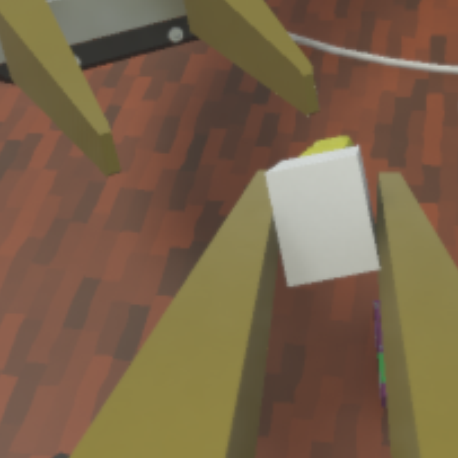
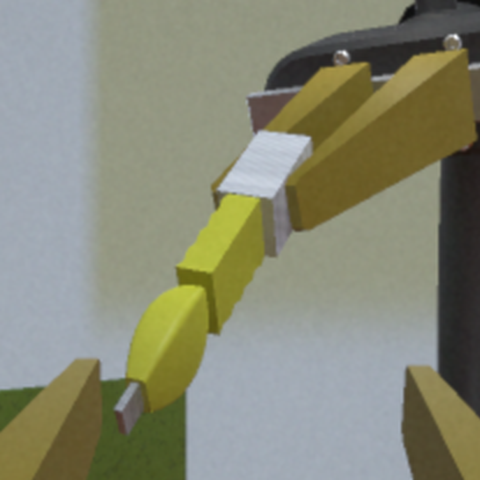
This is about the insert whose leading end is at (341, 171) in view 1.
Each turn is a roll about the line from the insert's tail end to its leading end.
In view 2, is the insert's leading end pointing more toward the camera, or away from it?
Toward

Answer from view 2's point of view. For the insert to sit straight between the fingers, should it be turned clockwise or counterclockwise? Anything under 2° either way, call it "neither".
Counterclockwise

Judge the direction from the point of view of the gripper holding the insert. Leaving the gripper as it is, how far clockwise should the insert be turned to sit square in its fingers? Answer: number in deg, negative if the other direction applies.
13

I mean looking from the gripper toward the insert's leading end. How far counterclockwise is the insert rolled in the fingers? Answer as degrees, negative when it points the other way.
13
